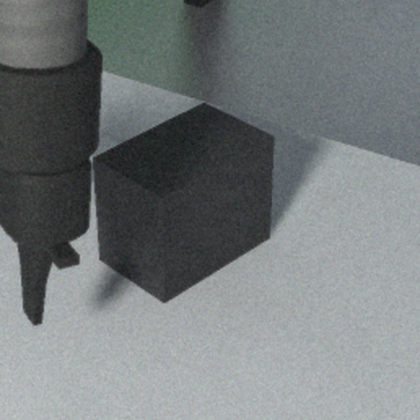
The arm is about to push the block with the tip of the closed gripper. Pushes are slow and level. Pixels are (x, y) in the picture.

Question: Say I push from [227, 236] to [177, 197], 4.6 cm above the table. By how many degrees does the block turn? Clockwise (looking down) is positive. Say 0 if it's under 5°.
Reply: 13
